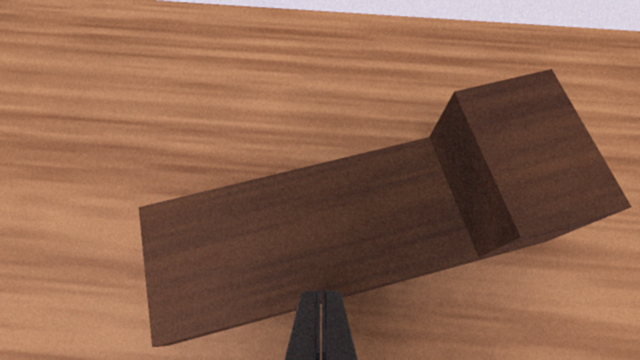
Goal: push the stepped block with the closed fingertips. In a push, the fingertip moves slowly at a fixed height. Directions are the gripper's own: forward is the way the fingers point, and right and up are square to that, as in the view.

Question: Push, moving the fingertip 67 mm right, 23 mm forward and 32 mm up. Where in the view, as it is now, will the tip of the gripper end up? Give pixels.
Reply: (532, 166)

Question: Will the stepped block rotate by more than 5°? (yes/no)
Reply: yes
